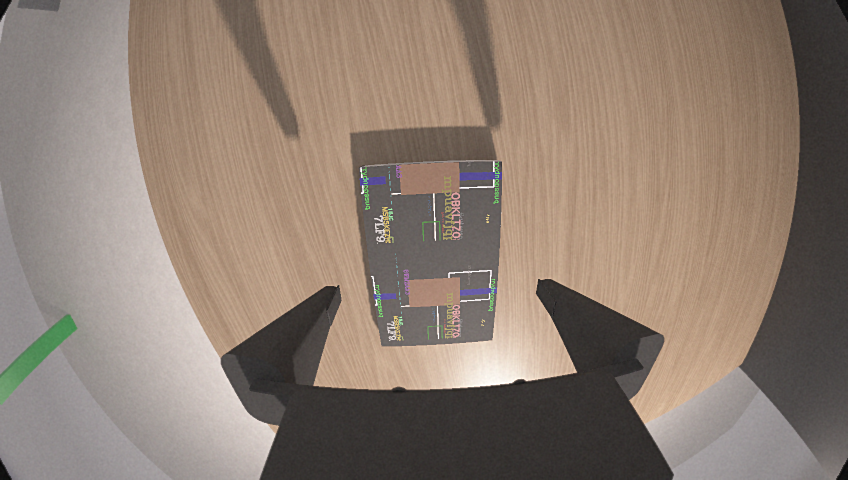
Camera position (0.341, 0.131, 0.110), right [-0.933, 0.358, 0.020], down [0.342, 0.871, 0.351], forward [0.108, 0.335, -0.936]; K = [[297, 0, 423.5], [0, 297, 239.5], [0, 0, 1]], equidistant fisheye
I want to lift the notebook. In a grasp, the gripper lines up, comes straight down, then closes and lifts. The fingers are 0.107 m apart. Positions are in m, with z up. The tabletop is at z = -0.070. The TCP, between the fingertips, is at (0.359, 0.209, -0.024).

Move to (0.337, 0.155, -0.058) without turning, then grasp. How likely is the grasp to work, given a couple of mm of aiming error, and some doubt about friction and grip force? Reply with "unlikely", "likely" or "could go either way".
could go either way

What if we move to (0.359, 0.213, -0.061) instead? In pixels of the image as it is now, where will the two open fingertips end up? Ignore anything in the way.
(356, 269) and (518, 264)

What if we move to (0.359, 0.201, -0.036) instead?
(338, 270) and (527, 264)

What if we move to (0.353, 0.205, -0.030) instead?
(349, 278) and (541, 272)
